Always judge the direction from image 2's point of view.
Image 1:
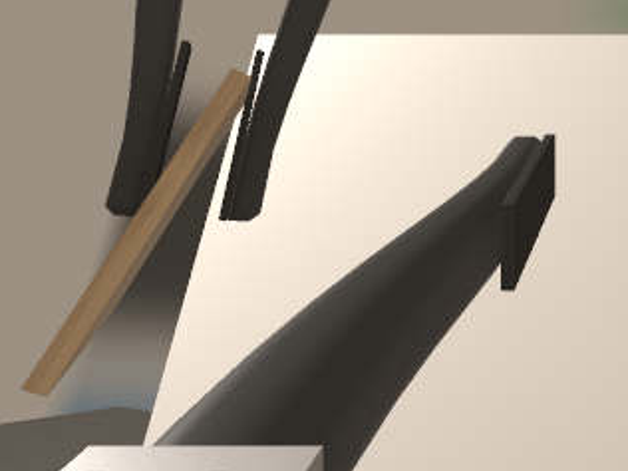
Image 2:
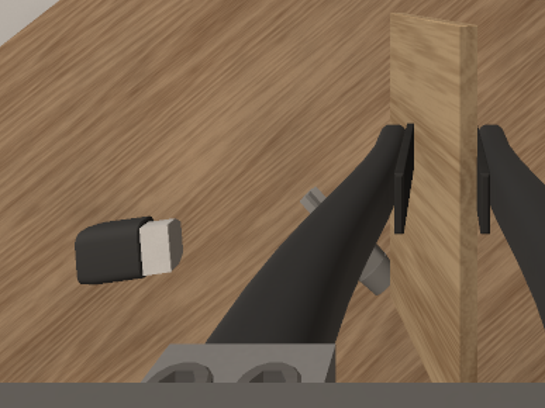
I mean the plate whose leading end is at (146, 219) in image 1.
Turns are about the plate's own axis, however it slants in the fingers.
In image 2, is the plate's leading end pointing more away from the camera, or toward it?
away
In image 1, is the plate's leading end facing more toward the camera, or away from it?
toward
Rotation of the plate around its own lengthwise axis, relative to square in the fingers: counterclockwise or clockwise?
counterclockwise
